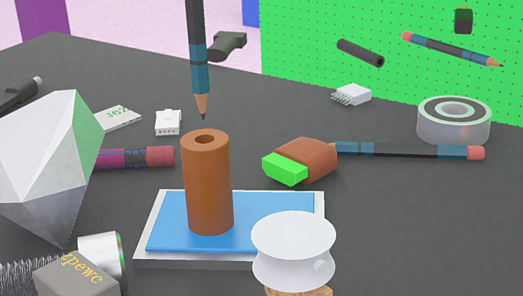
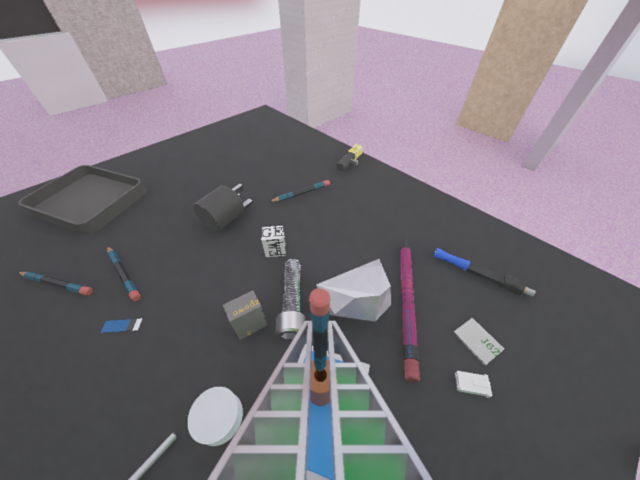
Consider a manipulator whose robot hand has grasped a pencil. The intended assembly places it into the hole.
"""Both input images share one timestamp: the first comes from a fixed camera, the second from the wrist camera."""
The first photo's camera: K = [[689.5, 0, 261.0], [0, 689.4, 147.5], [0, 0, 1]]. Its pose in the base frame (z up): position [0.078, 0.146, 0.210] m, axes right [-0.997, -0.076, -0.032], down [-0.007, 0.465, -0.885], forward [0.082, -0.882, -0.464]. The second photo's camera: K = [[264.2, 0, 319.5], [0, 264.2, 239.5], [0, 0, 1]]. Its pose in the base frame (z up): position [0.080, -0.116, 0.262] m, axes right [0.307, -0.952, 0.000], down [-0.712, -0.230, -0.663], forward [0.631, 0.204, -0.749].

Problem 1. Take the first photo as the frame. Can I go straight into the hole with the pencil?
Yes. It's lined up and straight, so guide it straight in.
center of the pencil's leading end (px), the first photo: (203, 119)
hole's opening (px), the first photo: (204, 139)
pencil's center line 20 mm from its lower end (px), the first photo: (199, 73)
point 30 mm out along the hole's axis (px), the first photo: (199, 70)
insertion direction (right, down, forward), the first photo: [0.03, 0.89, 0.46]
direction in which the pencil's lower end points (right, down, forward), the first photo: [0.03, 0.89, 0.46]
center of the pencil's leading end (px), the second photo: (319, 370)
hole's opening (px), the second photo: (320, 374)
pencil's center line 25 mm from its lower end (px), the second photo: (319, 357)
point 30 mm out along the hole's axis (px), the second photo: (320, 359)
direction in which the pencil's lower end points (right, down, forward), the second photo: [0.00, 0.66, 0.75]
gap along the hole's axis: 8.9 mm
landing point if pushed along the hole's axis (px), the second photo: (319, 375)
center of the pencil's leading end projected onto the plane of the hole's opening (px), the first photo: (204, 139)
